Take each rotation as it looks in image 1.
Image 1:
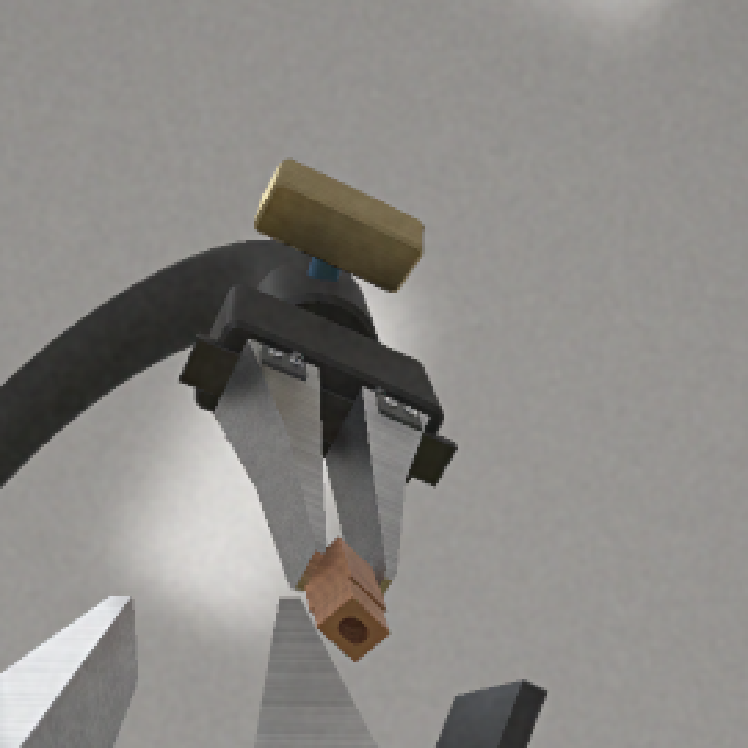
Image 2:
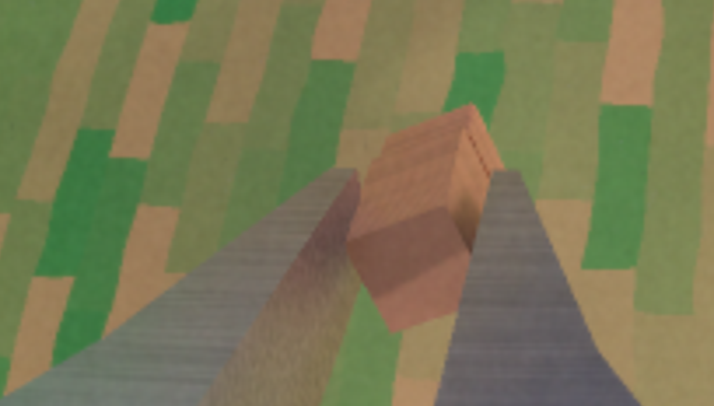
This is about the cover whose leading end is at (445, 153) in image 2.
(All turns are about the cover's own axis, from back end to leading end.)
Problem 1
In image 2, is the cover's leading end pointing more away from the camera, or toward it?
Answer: away
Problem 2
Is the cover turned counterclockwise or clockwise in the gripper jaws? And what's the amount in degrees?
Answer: clockwise, 22.7°
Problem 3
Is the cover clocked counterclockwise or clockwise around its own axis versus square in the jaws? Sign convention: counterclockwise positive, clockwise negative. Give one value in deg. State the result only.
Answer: -22.7
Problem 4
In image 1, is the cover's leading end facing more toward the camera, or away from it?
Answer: toward
